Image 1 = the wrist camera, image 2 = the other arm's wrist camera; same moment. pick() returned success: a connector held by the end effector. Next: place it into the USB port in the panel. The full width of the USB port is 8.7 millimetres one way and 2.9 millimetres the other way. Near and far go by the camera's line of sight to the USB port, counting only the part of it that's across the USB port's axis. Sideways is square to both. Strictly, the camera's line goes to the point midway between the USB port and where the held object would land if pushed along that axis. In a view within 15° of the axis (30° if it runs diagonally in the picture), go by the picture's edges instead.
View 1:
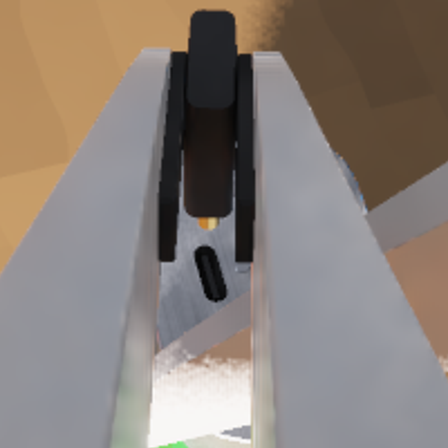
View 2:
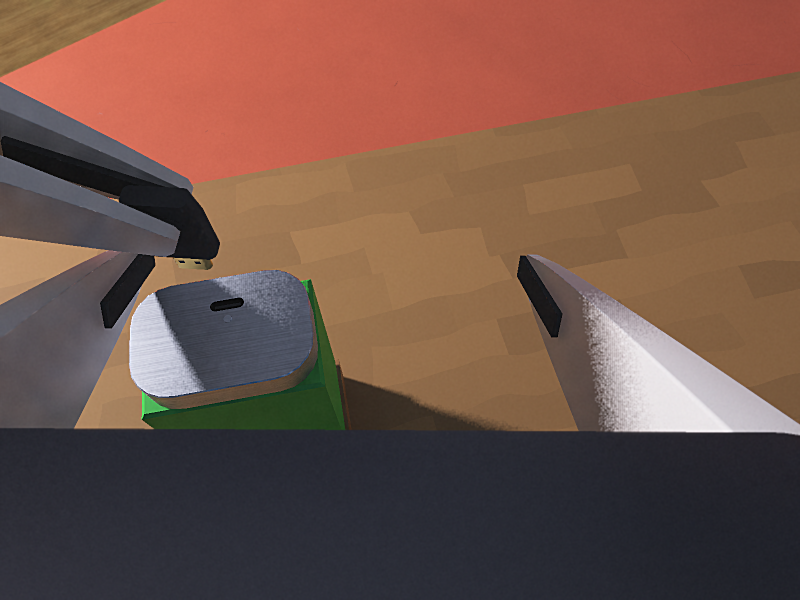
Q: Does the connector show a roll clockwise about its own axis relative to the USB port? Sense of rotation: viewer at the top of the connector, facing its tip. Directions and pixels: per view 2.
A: Yes
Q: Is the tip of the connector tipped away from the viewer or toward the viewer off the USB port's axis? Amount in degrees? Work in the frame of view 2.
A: 0 deg
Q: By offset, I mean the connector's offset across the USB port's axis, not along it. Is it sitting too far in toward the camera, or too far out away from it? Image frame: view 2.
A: Too far out away from it
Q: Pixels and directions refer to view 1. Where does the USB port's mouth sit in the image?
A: [210, 273]
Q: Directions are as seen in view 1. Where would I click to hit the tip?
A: [209, 201]
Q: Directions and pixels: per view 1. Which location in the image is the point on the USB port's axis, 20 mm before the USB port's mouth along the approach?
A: [212, 181]
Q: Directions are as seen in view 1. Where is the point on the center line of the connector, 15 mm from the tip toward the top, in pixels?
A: [210, 122]
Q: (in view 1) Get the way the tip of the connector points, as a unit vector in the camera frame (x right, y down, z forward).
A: [-0.09, 0.59, 0.80]
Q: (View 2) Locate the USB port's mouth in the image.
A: [227, 304]
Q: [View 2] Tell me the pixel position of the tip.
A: [195, 264]
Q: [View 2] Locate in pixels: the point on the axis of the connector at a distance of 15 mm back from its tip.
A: [173, 227]
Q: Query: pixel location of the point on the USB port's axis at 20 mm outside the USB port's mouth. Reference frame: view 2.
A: [203, 264]
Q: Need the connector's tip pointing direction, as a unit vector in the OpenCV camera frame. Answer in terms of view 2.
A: [0.02, 0.46, 0.89]
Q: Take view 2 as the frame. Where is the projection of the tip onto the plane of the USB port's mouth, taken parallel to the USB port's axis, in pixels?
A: [218, 302]
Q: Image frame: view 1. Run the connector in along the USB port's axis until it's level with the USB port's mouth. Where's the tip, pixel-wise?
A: [207, 288]
